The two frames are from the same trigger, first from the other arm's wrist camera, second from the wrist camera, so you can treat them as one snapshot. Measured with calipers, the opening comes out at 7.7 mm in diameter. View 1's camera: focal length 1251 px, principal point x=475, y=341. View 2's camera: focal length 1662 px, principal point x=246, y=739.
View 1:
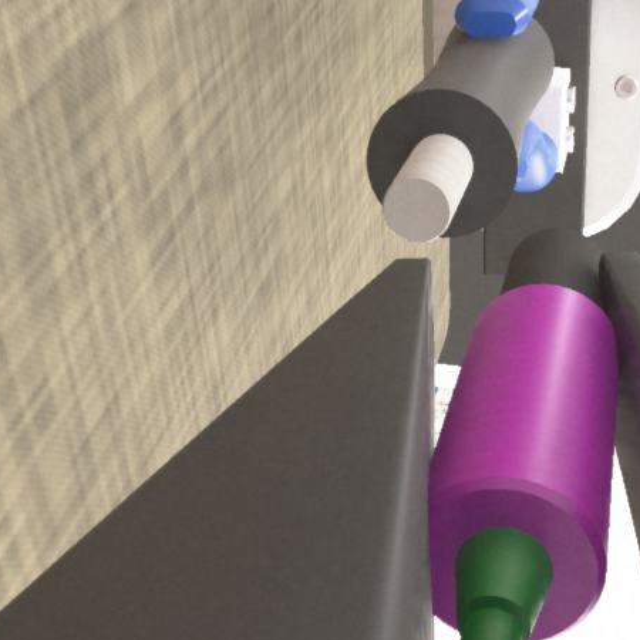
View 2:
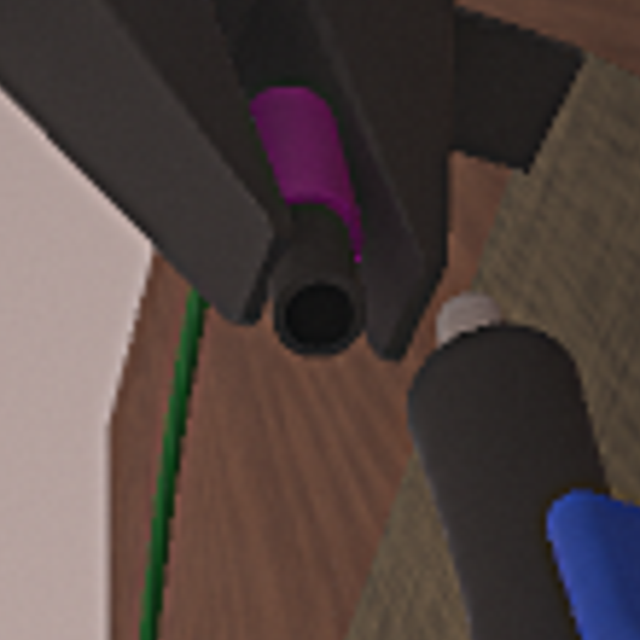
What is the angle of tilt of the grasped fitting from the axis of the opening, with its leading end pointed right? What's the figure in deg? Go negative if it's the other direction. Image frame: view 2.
1
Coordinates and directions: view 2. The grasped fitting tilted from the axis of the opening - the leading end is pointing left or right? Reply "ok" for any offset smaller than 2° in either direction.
ok
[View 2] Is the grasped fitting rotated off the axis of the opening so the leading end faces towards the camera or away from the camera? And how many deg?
towards, 1°
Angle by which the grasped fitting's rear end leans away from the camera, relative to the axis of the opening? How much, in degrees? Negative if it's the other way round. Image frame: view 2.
1
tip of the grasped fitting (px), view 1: x=416, y=210
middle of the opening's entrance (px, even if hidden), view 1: x=558, y=276
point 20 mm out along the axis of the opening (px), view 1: x=570, y=211
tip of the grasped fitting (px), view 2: x=468, y=322
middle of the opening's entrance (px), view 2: x=319, y=315
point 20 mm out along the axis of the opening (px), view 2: x=337, y=408
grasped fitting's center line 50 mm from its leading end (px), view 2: x=554, y=602
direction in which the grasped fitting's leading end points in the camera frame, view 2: [-0.05, -0.67, 0.74]
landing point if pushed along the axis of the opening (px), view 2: x=465, y=310
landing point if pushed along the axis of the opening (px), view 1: x=412, y=219
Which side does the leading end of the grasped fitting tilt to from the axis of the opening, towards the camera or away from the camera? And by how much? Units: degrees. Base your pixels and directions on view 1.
towards, 1°
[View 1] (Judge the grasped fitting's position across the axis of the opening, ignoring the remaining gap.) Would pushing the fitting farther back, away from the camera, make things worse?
No
